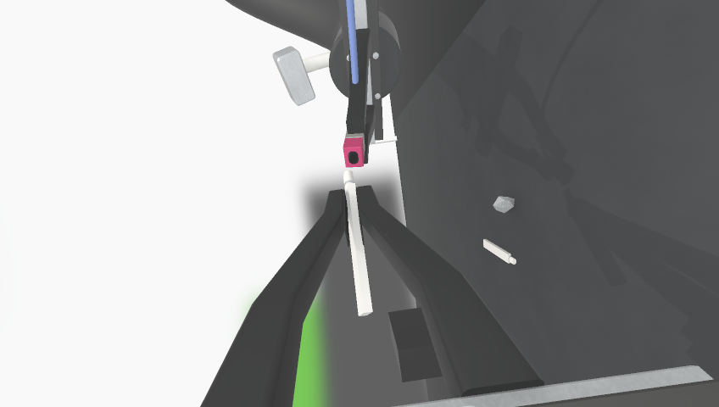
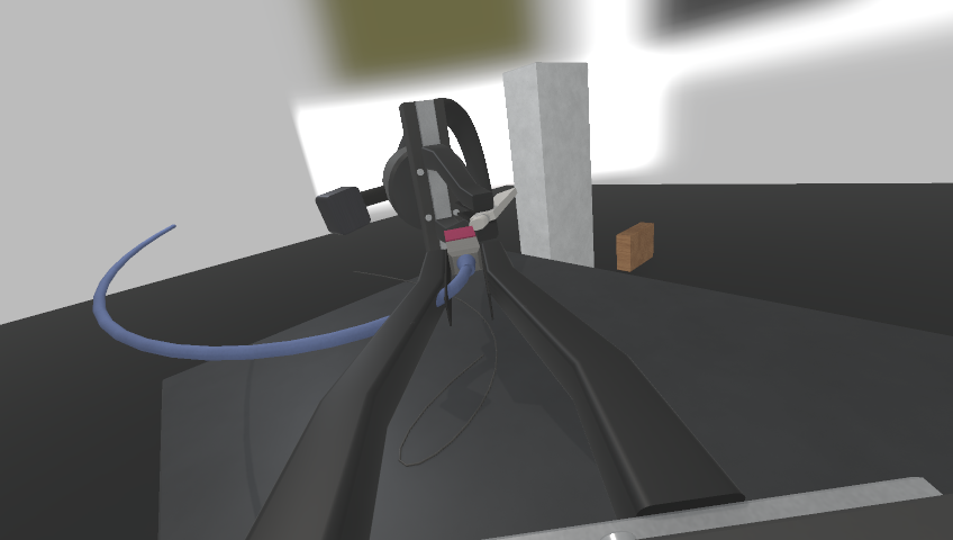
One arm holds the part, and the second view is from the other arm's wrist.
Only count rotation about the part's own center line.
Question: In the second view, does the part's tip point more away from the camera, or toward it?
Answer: Toward
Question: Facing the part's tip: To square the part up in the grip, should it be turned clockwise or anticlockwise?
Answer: Clockwise
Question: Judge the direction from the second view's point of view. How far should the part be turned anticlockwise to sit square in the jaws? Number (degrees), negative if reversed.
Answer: -14.4
